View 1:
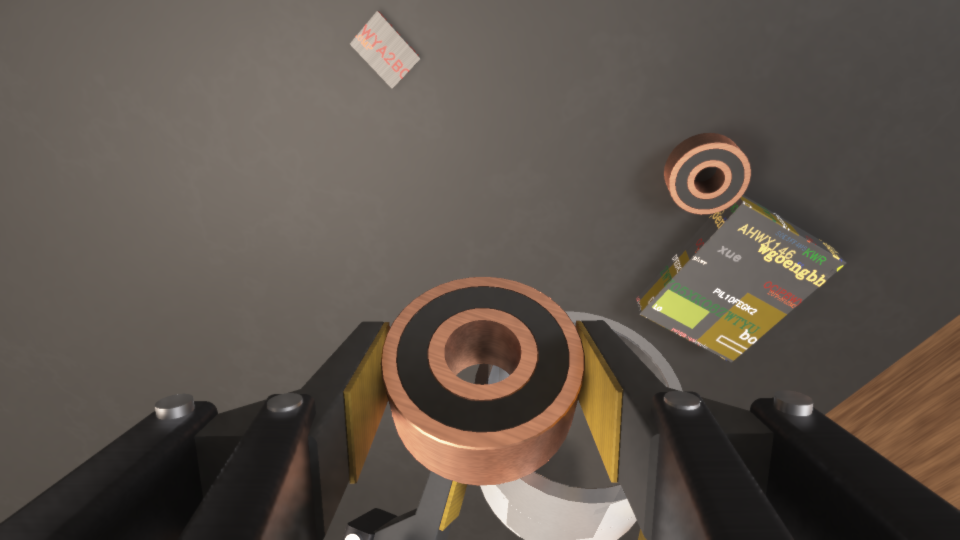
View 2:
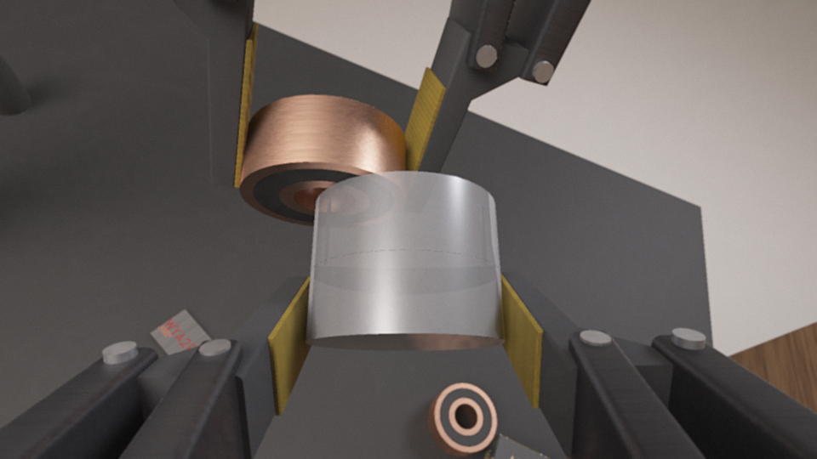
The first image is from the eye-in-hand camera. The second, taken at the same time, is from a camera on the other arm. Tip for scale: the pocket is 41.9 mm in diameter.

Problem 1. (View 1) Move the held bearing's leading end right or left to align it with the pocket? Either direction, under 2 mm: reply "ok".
right

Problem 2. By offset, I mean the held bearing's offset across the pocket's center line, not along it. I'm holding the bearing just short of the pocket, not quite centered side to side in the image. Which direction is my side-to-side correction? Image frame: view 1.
Rightward.
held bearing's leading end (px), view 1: [483, 393]
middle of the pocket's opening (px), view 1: [578, 393]
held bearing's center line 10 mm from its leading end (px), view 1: [482, 369]
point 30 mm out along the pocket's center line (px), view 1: [600, 311]
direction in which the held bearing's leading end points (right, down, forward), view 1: [0.01, 0.68, 0.73]
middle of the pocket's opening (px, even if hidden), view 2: [405, 211]
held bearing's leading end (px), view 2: [325, 200]
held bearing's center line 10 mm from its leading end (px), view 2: [327, 165]
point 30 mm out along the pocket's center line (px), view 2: [405, 117]
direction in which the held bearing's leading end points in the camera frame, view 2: [0.00, 0.94, -0.34]
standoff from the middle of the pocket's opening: 0.2 mm
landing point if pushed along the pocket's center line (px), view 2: [325, 201]
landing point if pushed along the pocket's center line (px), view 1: [483, 393]
